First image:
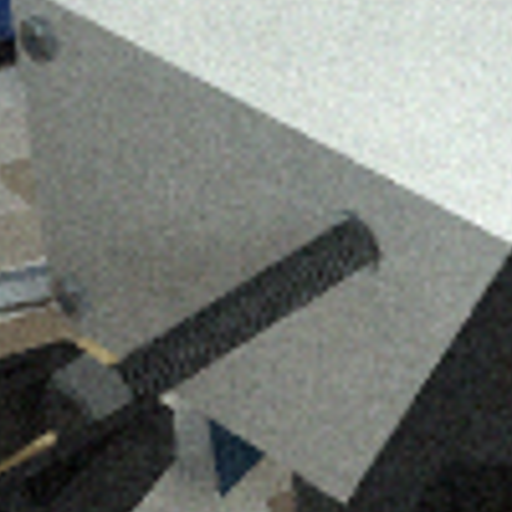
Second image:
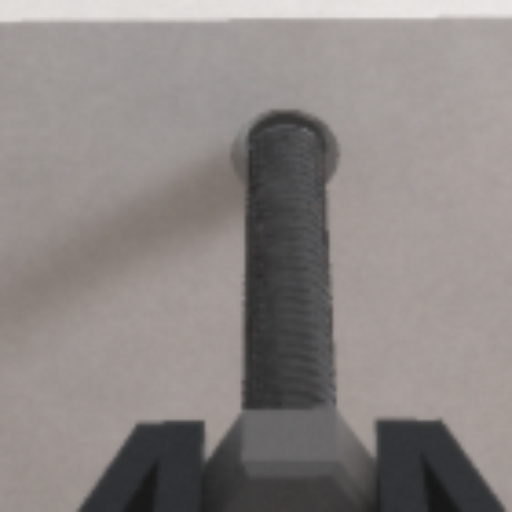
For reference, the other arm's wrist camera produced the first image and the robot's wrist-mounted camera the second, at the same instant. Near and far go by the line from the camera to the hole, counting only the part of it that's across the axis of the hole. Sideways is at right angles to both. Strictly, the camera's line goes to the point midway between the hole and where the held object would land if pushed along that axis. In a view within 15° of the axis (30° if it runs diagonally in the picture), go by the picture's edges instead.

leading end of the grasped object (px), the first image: [355, 242]
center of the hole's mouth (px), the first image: [356, 242]
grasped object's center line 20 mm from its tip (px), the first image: [192, 345]
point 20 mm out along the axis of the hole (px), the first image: [193, 345]
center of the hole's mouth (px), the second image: [285, 155]
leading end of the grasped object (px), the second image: [285, 155]
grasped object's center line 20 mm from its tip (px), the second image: [288, 351]
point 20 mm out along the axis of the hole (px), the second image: [286, 352]
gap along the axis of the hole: 0 mm
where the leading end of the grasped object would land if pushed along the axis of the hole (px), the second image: [285, 154]
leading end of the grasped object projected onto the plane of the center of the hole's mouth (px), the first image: [356, 241]
